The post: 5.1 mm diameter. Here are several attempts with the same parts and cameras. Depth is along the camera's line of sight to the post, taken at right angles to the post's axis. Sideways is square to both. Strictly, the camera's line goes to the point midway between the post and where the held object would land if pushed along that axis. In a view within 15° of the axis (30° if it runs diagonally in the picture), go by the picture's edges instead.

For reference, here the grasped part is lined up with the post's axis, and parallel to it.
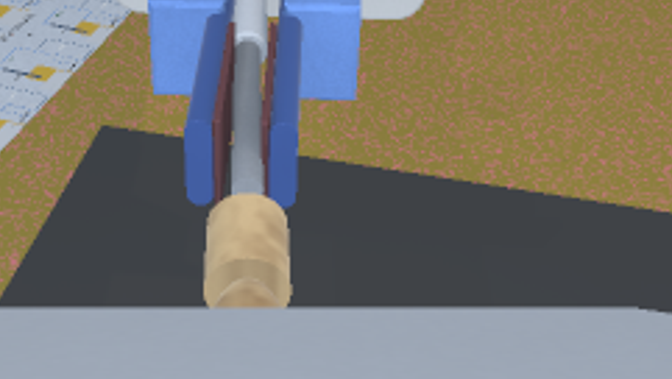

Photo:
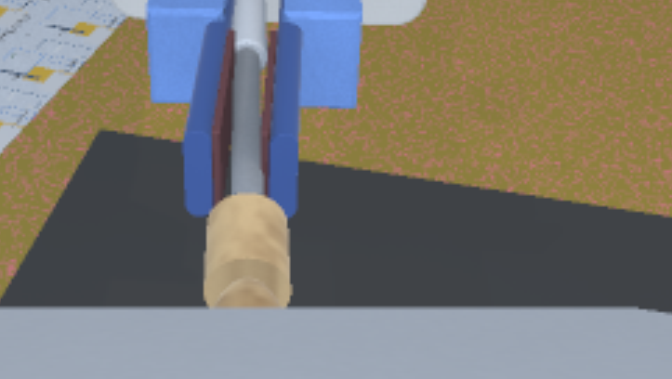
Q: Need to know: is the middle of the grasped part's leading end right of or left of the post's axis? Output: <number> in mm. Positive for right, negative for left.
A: 0.0

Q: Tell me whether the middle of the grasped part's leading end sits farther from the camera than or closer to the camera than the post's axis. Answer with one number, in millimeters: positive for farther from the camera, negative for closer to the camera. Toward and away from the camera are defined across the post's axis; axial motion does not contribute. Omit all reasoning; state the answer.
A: -0.1

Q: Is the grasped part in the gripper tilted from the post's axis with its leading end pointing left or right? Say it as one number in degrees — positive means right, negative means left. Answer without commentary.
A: 0

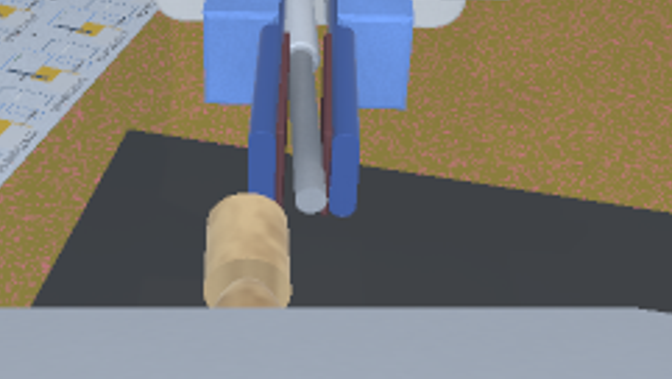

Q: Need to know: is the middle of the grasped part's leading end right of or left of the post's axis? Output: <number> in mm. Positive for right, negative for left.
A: -10.1

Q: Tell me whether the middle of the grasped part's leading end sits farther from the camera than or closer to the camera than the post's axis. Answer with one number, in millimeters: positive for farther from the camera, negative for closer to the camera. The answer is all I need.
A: -3.5

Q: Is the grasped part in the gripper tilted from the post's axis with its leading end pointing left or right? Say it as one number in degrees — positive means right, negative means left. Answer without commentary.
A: 0

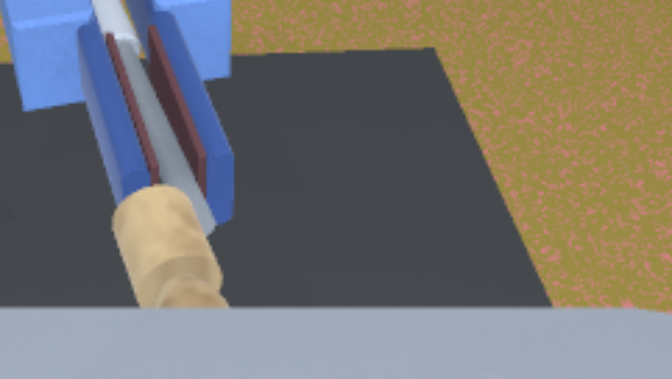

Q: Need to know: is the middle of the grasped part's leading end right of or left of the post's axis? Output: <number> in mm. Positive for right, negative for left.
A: -6.0

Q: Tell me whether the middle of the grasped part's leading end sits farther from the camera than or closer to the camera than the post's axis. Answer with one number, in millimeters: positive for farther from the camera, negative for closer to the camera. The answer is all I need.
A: -9.5

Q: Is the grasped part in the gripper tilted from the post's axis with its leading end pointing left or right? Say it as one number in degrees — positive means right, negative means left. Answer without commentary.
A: 1

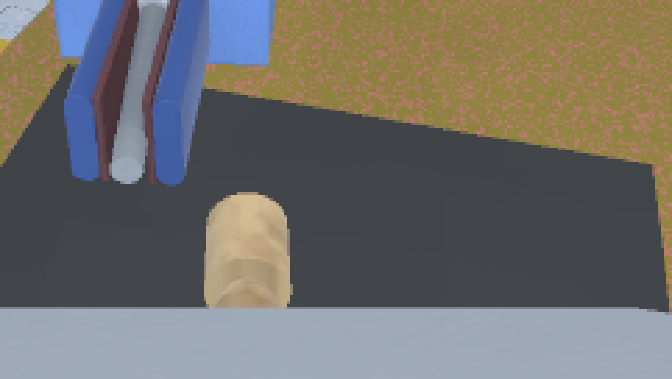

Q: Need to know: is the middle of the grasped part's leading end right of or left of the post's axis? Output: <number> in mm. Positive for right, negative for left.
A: 19.1

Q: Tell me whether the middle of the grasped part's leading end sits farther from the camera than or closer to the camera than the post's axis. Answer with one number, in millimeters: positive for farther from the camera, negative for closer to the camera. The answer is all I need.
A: 3.5

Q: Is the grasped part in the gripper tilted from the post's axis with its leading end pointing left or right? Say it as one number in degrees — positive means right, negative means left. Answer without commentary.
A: -1

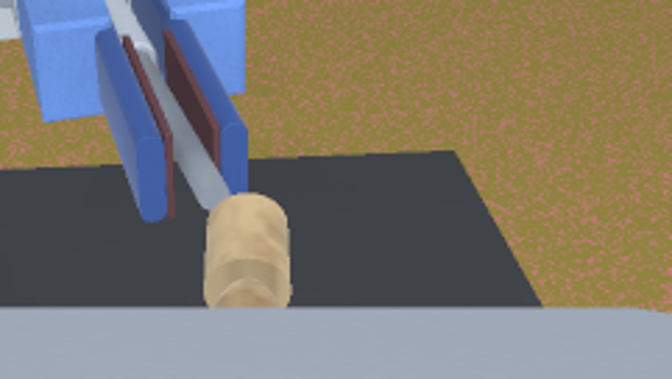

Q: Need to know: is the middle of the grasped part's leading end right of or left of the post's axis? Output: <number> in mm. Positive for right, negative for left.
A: 2.2

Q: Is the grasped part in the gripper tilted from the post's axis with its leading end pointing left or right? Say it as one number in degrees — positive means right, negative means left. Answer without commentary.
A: 18

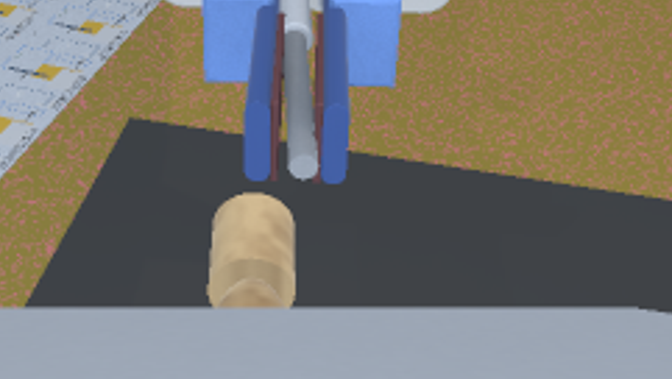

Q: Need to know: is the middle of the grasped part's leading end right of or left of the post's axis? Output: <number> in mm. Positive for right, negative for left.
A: -8.5

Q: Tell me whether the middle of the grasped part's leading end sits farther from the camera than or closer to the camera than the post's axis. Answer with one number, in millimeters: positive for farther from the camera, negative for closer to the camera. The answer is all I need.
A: -5.6

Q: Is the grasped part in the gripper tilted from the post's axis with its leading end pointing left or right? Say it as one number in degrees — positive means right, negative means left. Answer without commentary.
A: 1

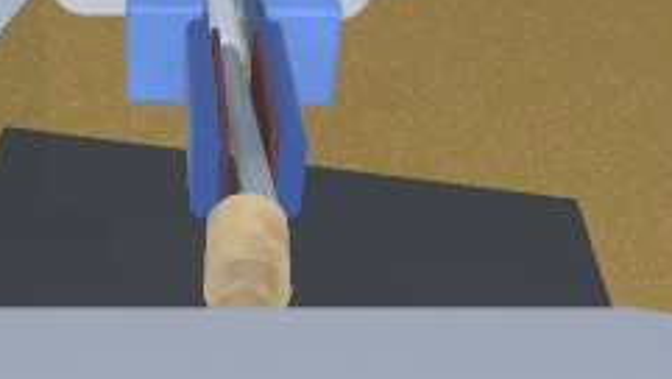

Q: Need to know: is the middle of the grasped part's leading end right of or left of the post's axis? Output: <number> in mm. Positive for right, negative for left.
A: -2.8

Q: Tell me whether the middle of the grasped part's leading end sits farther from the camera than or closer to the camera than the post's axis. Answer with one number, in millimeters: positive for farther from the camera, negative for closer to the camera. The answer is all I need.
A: -0.6

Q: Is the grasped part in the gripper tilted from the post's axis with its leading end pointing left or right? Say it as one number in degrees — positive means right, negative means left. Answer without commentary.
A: 7
